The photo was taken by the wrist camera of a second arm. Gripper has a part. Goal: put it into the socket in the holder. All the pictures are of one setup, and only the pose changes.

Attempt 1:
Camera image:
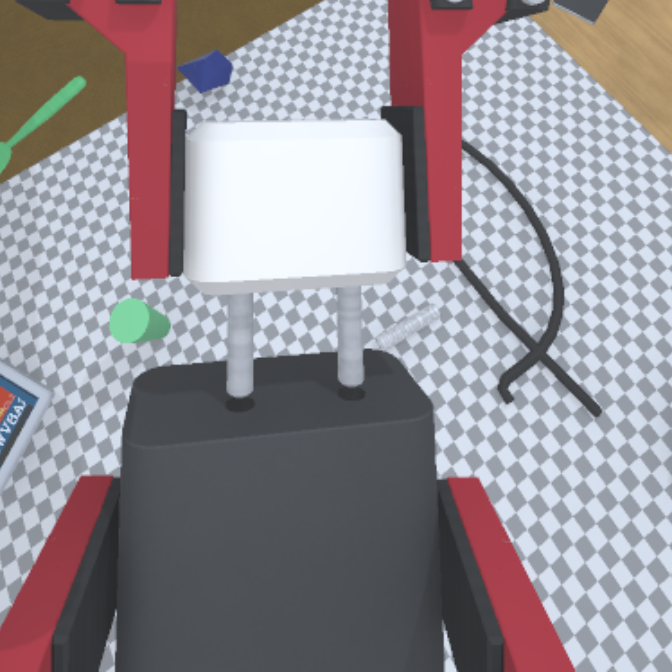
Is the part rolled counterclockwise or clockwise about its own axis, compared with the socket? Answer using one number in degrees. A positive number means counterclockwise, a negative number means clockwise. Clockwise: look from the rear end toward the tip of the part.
0
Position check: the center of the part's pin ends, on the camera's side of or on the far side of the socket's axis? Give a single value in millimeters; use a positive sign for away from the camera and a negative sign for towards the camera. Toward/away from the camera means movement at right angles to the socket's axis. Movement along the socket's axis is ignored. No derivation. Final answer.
0.0
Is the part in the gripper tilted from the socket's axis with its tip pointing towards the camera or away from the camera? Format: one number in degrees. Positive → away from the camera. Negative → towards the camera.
0
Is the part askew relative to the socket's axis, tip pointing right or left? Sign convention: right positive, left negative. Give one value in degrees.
0
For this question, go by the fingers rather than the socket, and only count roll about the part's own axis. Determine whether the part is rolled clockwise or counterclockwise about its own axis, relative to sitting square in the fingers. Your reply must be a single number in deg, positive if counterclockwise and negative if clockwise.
0

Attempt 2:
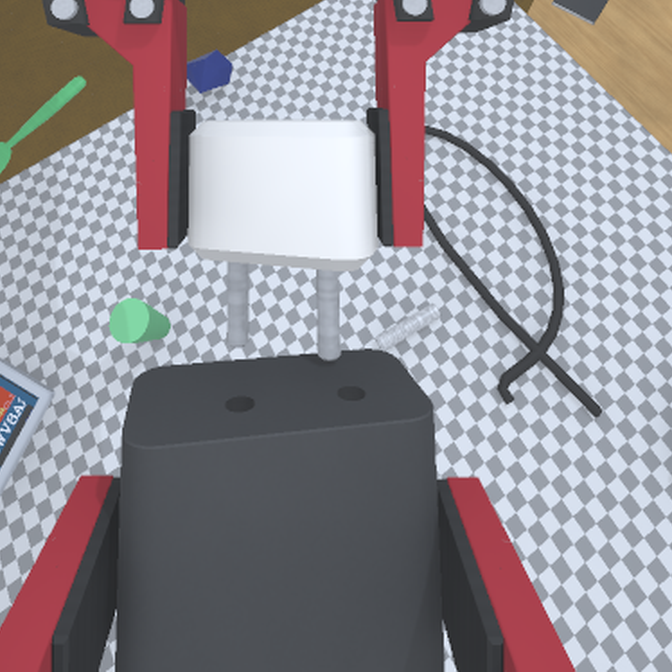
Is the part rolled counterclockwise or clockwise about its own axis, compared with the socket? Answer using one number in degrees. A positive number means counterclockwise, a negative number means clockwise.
-28
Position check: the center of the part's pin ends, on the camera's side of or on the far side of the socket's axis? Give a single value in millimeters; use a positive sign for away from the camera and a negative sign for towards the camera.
15.7
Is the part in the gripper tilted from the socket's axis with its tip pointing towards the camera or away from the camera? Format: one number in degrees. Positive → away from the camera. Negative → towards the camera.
0
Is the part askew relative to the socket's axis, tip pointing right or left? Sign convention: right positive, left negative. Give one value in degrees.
0
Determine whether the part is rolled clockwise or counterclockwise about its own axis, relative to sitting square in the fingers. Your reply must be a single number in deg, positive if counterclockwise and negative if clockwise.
-19

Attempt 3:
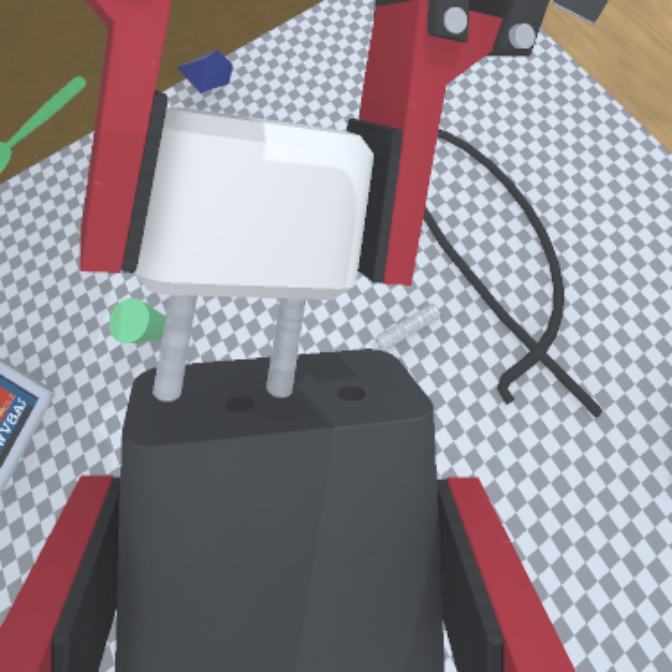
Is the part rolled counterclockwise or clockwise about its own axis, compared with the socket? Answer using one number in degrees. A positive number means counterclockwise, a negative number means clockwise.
11
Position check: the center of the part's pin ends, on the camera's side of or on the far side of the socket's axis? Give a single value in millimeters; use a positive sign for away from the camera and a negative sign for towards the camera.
-2.8
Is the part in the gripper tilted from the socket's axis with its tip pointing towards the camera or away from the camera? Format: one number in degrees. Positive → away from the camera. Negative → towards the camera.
2
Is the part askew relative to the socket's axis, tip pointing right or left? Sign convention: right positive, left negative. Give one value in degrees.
-10
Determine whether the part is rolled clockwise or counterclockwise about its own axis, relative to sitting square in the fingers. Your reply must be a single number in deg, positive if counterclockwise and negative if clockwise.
0
